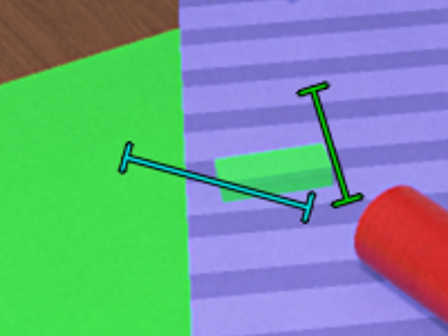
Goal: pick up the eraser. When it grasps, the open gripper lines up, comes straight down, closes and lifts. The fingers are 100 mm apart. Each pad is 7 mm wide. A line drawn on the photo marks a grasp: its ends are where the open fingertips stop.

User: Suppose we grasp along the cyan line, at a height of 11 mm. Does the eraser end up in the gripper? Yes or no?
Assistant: No
